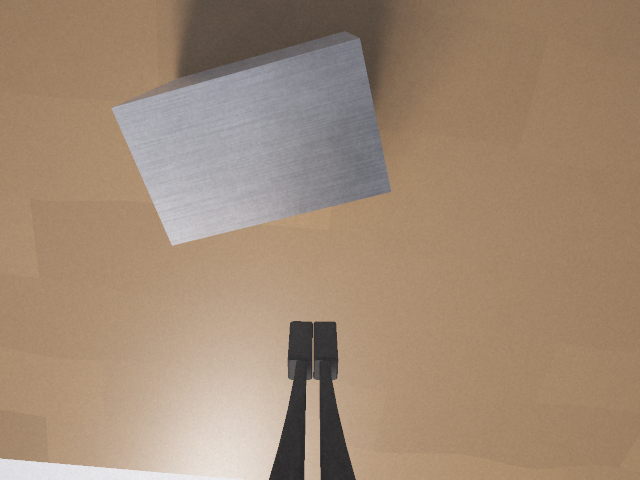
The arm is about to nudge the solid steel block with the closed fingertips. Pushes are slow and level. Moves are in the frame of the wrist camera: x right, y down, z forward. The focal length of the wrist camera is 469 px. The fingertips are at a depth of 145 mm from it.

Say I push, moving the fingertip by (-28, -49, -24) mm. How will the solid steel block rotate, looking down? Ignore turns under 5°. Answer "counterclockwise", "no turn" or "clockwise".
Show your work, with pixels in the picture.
The push goes from (313, 331) to (201, 158).
In the picture, it goes mostly up.
The center of mass is at (267, 127). Projected to the push's height, it's at (265, 131).
The push's line passes left of the center of mass.
Pushing up, left of the center of mass, turns it clockwise.
Answer: clockwise
